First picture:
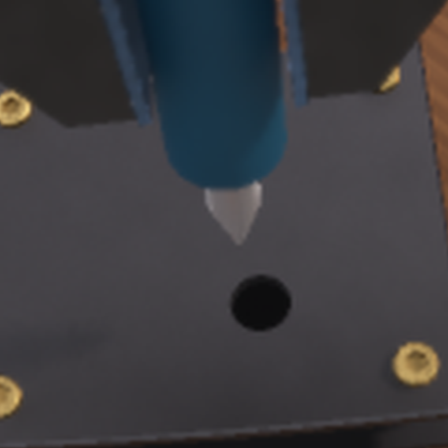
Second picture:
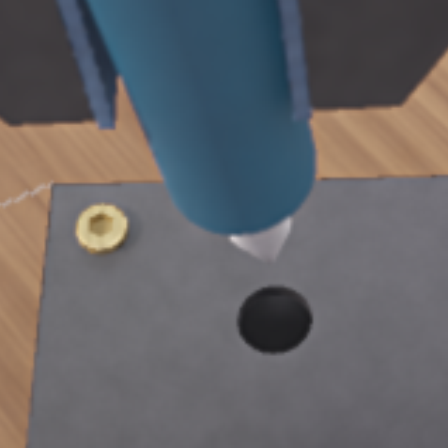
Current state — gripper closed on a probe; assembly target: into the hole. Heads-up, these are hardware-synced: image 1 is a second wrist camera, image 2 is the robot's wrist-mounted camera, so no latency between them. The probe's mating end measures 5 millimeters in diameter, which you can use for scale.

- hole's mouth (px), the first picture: (260, 303)
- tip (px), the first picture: (239, 241)
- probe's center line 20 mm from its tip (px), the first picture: (223, 122)
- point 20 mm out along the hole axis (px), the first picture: (241, 218)
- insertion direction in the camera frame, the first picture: [0.07, 0.57, 0.82]
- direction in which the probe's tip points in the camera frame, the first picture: [0.04, 0.64, 0.77]
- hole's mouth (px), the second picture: (274, 319)
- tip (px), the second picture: (270, 258)
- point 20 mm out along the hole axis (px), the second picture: (253, 211)
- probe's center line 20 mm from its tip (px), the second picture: (235, 150)
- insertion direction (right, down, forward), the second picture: [0.07, 0.57, 0.82]
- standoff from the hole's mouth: 14 mm
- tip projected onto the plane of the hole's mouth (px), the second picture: (283, 328)
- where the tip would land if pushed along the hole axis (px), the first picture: (252, 296)
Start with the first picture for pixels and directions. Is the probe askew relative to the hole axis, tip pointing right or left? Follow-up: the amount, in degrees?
3° left
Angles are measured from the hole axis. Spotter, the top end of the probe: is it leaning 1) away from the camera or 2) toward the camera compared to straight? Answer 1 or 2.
1
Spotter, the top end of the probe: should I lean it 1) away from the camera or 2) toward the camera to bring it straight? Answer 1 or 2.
2
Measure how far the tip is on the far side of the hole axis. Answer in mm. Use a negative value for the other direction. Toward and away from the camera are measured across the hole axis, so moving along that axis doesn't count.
1
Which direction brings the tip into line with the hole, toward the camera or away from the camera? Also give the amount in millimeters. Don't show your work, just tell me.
1 mm toward
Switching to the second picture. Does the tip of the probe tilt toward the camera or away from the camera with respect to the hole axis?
away
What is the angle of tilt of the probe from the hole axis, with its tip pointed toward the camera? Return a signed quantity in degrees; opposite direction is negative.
-4
